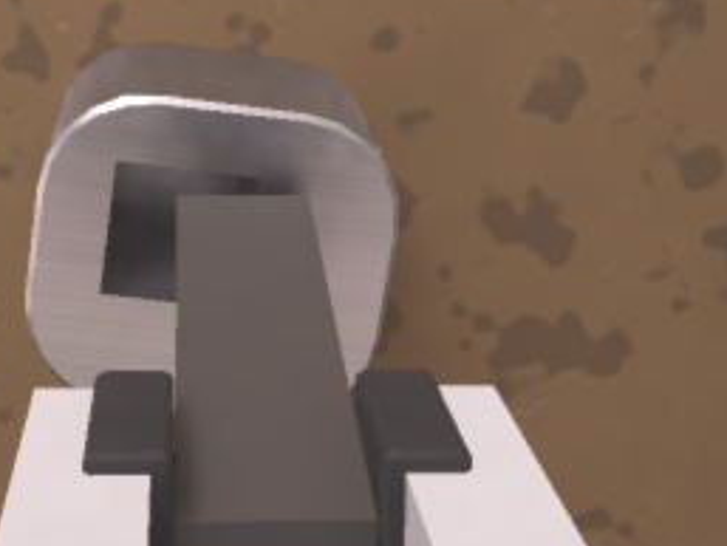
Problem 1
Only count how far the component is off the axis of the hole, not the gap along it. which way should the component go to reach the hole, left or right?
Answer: left
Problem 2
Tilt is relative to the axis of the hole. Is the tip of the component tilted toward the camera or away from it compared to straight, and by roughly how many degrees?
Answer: Toward the camera, 5°
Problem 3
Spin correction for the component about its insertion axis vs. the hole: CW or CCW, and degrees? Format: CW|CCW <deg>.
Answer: CW 8
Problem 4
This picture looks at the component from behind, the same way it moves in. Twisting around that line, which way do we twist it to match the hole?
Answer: Clockwise.
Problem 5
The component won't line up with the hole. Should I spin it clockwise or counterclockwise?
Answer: Spin it 8° clockwise.
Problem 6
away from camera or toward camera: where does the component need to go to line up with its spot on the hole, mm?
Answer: toward camera, 2 mm
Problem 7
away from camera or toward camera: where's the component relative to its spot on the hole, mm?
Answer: away from camera, 2 mm
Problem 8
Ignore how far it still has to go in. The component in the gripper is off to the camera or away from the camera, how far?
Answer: Away from the camera, 2 mm.
